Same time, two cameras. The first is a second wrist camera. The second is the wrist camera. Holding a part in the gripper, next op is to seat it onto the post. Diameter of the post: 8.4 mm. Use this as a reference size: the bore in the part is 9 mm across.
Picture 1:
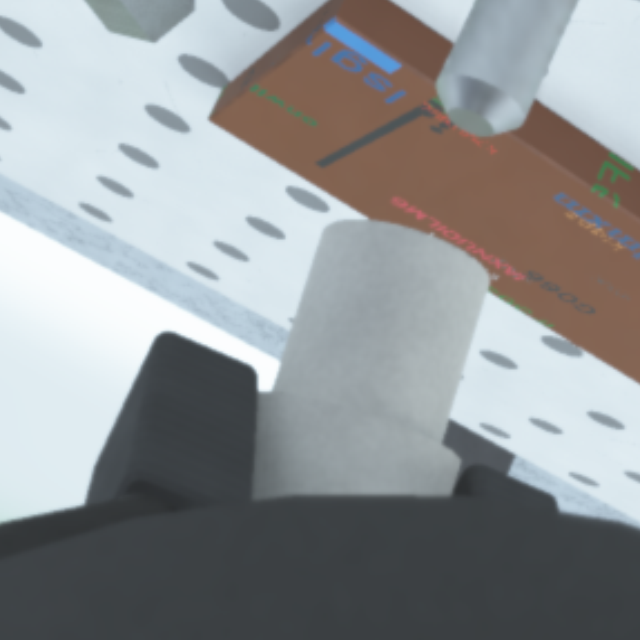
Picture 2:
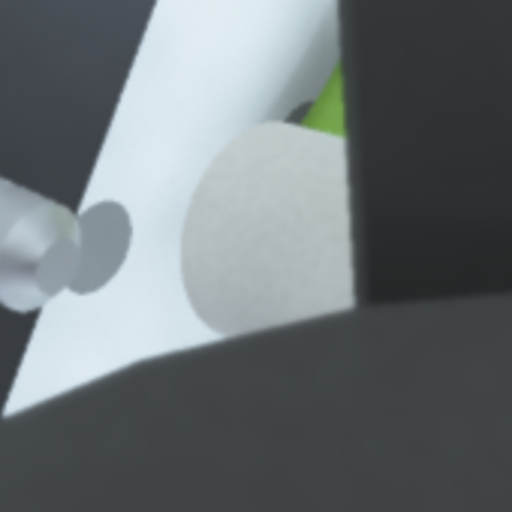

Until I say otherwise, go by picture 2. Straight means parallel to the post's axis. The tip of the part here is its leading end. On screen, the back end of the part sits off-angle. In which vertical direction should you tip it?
Down
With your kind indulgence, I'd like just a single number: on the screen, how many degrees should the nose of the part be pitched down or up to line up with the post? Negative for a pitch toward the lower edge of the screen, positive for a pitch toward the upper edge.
+5°
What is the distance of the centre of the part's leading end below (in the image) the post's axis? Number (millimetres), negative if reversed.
-8.4
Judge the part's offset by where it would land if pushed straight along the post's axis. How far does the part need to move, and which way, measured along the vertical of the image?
8.4 mm toward the bottom
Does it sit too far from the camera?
Yes.
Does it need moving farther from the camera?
No.
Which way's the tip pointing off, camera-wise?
Away from the camera.
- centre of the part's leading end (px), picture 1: [406, 255]
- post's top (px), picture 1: [470, 122]
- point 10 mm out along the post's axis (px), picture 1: [424, 222]
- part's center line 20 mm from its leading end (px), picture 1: [343, 458]
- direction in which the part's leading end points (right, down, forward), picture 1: [0.29, -0.94, 0.15]
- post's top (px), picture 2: [58, 266]
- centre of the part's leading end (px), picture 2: [256, 229]
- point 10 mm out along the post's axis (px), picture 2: [160, 314]
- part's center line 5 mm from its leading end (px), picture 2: [307, 245]
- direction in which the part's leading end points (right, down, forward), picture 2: [-0.83, -0.23, 0.51]
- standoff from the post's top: 9.9 mm
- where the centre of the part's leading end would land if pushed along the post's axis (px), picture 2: [157, 187]
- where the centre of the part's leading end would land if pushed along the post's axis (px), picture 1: [448, 164]
